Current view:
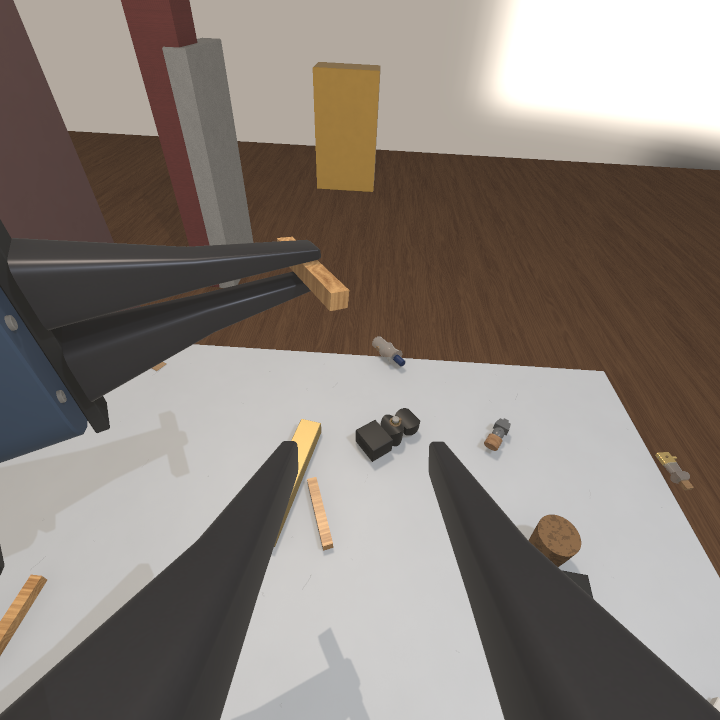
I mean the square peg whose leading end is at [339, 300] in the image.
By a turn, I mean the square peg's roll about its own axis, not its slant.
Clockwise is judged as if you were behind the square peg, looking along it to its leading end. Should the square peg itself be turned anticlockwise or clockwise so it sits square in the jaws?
clockwise
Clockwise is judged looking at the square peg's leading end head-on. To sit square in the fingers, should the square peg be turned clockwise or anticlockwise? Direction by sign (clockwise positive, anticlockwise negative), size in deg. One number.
-6.5
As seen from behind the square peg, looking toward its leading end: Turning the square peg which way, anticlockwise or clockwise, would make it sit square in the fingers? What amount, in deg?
clockwise, 6.5°
